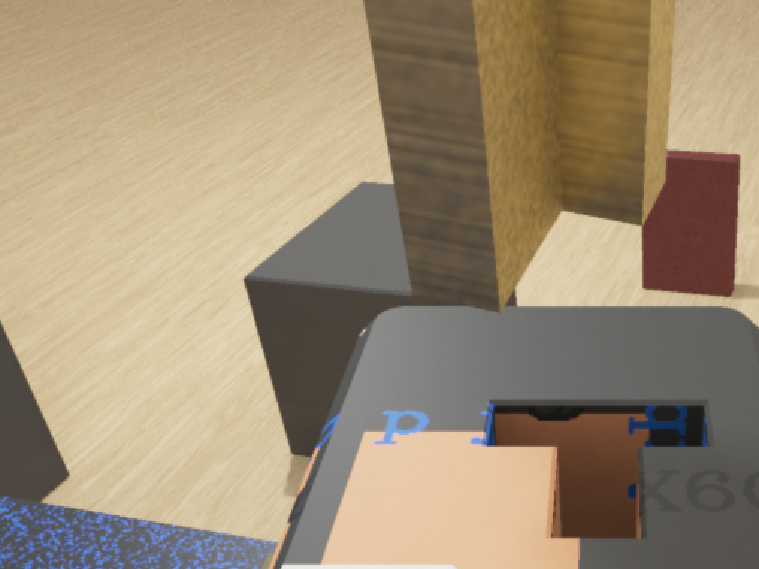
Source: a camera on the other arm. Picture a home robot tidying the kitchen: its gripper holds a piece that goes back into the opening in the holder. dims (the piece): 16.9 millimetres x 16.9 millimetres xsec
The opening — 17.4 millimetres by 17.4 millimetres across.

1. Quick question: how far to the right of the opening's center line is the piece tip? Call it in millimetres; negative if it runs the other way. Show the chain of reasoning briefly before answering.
Tip at x=506, y=226, opening at x=597, y=462
Gap along the axis ≈ 18.4 mm
Pushed straight in, it lands at x=521, y=457
Its miss has a component of 75.6 px left
Scale that way ≈ 13.1 px/mm
Offset = 75.6 / 13.1 = 5.8 mm
Answer: -5.8
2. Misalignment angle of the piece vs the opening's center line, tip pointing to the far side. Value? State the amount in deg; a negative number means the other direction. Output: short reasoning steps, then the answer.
If it were straight, the piece would be seen about 67° from end-on
It's seen about 56° from end-on
Its back end leans 67 - 56 = 11° to the near side, so its tip points to the far side
Answer: 11
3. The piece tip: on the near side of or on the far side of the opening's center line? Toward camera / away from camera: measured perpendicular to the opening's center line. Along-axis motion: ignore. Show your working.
Tip at x=506, y=226, opening at x=597, y=462
Gap along the axis ≈ 18.4 mm
Pushed straight in, it lands at x=521, y=457
Its miss has a component of 8.0 px to the far side
Scale that way ≈ 7.54 px/mm
Offset = 8.0 / 7.54 = 1.1 mm
Answer: far side
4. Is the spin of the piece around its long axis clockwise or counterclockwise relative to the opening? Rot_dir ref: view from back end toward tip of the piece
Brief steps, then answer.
Across its tip, its midline runs from x=388, y=203 to x=629, y=250
Matched to the opening, that would run from x=377, y=225 to x=635, y=228
So it's rolled about 17° clockwise
Answer: clockwise
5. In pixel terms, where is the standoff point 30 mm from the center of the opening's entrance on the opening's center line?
x=593, y=37
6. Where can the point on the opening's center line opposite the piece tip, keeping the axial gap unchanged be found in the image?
x=595, y=230
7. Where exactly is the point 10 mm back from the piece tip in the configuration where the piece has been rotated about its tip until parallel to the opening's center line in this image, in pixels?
x=495, y=64
